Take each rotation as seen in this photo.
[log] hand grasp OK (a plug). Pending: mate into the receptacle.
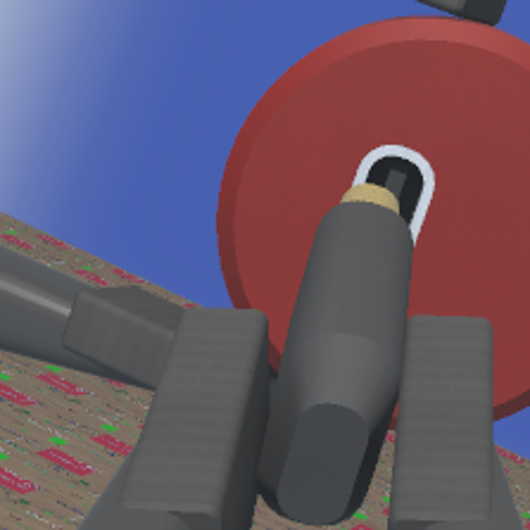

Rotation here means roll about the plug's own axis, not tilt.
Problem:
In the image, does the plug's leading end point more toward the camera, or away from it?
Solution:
away
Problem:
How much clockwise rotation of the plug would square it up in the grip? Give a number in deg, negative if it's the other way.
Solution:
-15.1
